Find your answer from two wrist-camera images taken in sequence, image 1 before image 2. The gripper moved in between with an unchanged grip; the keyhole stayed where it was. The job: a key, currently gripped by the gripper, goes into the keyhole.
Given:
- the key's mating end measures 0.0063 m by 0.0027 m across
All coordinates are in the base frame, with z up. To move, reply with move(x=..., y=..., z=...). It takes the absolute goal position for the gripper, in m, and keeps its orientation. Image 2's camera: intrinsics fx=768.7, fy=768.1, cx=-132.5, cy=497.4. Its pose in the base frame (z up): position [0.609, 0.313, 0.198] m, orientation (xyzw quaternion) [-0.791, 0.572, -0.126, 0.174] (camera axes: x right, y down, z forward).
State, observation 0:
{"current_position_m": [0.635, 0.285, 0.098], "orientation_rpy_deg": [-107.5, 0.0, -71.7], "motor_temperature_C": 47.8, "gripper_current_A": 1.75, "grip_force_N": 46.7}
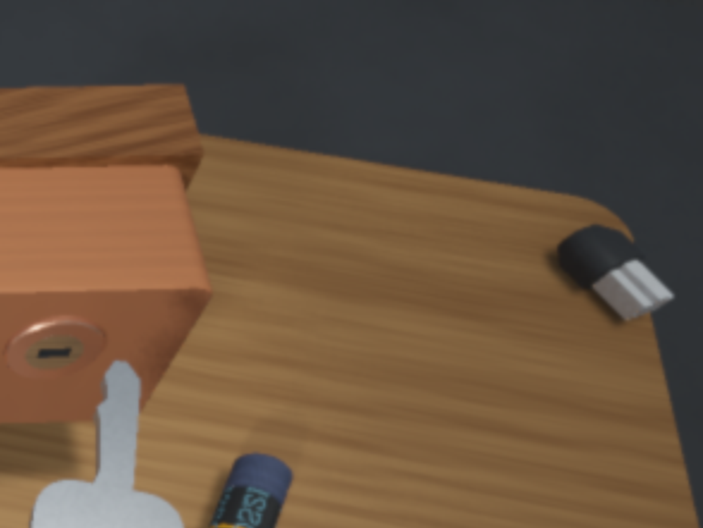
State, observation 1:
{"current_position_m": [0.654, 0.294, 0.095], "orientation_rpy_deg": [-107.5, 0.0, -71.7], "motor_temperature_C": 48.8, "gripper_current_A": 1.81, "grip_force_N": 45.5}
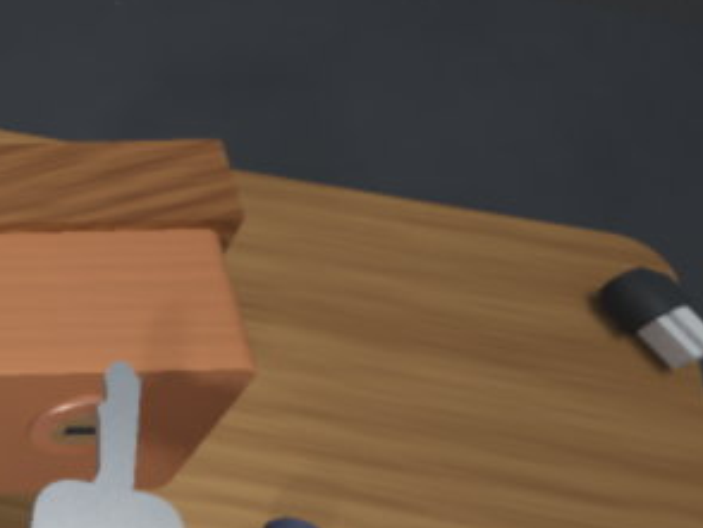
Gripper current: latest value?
1.81 A
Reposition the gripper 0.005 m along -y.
move(x=0.654, y=0.289, z=0.095)
